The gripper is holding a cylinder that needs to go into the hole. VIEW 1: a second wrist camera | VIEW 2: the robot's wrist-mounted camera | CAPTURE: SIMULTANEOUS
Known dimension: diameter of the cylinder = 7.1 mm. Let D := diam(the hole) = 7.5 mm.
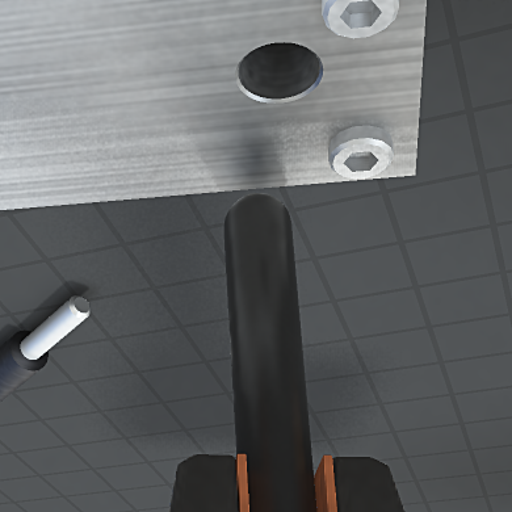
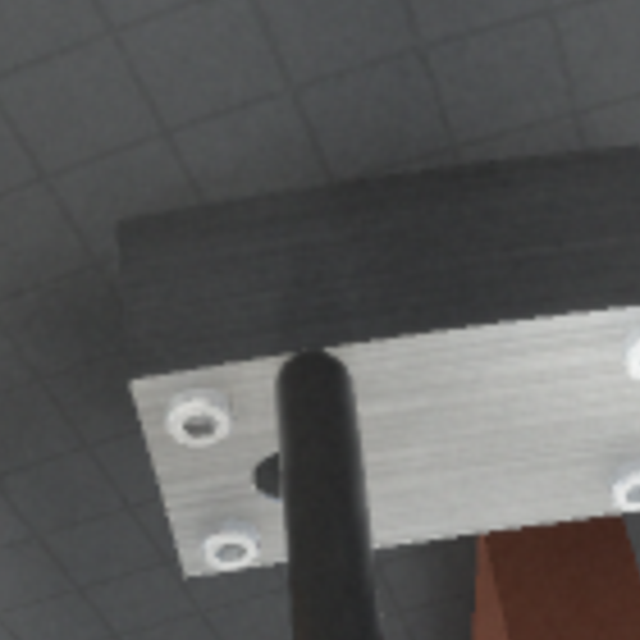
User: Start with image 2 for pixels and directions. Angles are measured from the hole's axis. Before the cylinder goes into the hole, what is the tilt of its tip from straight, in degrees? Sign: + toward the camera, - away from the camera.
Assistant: +3°

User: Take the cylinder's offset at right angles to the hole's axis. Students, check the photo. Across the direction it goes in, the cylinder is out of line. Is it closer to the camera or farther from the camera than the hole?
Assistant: Closer

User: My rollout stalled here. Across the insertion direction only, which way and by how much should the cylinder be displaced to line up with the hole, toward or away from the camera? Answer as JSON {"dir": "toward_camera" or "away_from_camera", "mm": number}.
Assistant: {"dir": "away_from_camera", "mm": 17.2}

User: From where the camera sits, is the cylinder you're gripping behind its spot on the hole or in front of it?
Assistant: In front

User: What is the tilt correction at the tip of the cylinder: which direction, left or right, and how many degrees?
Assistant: Left, 4°

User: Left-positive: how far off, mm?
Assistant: -3.8 mm

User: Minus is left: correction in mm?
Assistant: -3.8 mm

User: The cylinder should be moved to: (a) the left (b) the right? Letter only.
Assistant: a
